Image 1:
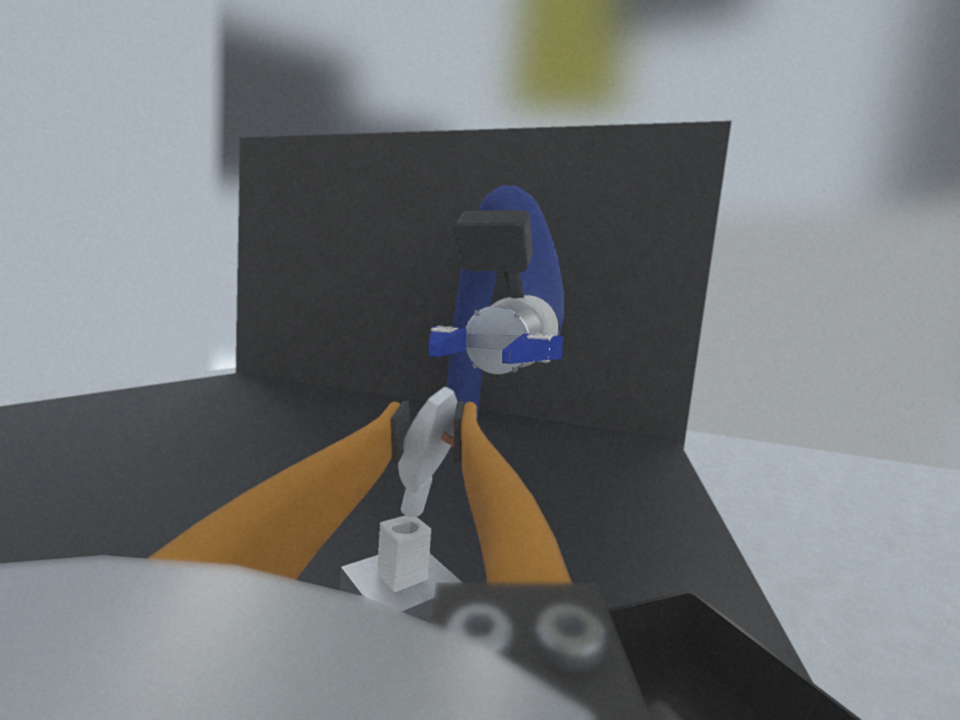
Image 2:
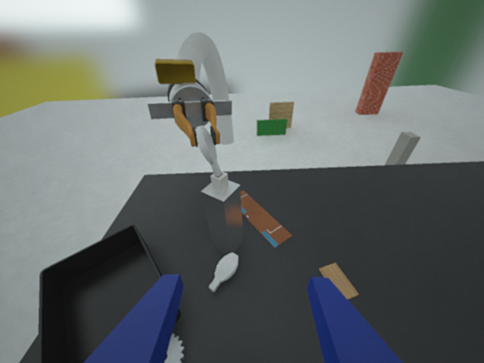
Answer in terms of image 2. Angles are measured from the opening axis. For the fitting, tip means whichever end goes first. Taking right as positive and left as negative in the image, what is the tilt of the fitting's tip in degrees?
13°
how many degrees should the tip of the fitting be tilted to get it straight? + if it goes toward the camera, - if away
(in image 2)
-21°
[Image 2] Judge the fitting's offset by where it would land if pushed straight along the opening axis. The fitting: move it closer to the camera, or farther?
Farther
